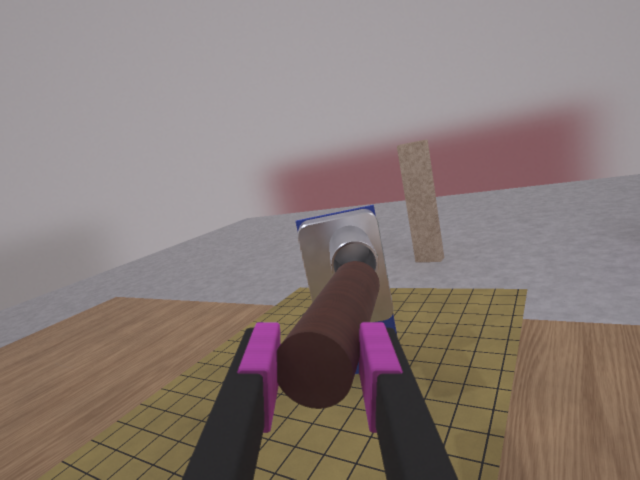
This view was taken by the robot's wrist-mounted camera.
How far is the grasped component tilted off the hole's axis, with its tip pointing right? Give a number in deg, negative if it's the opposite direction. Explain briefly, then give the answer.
Tip at (356,284)
50 mm back along its center line: (341,312)
If it were straight, that would be at (364,318)
The difference has a component of 20.9 px left
At about 2.05 px/mm, that's 20.9 / 2.05 = 10.2 mm
Its tail end leans asin(10.2 / 50) = 12° that way, so its tip points right
Answer: +12
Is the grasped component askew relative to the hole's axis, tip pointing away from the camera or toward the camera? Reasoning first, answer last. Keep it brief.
Tip at (356,284)
50 mm back along its center line: (341,312)
If it were straight, that would be at (364,318)
The difference has a component of 9.8 px toward the camera
At about 1.91 px/mm, that's 9.8 / 1.91 = 5.1 mm
Its tail end leans asin(5.1 / 50) = 6° that way, so its tip points away from the camera
Answer: Away
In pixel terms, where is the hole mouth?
(354,264)
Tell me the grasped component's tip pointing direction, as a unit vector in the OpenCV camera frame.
[0.23, -0.17, 0.96]
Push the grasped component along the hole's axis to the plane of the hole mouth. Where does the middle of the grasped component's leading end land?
(351,264)
